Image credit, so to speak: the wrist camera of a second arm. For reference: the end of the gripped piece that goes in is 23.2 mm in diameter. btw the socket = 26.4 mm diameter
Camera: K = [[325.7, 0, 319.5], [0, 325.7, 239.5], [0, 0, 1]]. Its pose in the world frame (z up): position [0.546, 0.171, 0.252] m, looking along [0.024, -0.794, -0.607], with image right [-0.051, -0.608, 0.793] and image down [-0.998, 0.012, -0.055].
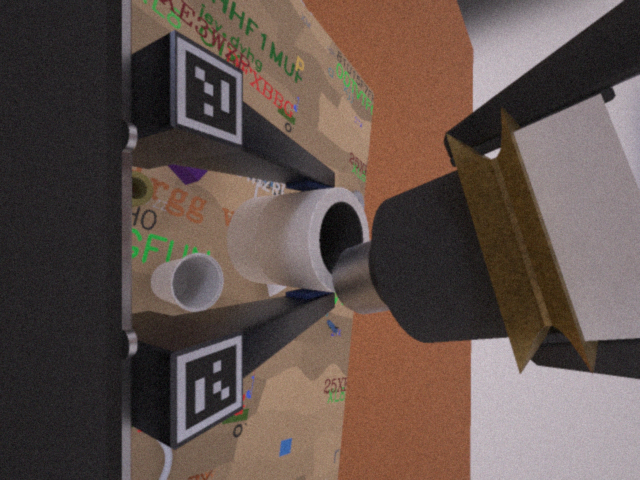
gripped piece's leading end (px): (351, 281)
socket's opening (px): (343, 240)
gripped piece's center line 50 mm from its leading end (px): (505, 244)
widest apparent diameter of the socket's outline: 73 px
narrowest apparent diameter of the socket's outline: 42 px
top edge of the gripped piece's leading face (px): (346, 254)
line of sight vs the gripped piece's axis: 52.2°
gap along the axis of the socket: 4.1 mm
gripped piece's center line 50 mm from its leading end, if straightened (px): (516, 298)
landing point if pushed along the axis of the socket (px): (341, 280)

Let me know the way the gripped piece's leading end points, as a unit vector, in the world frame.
[-0.22, -0.09, -0.97]

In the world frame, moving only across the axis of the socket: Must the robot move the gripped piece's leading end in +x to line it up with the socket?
yes

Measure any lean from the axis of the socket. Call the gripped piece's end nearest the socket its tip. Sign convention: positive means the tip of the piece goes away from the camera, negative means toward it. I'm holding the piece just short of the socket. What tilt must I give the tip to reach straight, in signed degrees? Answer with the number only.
-5.3

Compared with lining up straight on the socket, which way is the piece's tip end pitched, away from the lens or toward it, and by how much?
Away from the lens, 5.3°

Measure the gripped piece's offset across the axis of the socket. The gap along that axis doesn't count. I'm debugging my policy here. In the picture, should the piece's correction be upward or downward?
Upward

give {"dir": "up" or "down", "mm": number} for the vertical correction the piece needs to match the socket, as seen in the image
{"dir": "up", "mm": 14.7}

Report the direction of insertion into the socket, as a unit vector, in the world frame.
[0.06, -0.02, -1.00]

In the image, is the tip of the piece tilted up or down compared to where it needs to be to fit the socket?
down

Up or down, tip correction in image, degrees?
Up 15.4°

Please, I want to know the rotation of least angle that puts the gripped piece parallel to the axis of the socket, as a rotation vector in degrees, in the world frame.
[4, -16, 1]
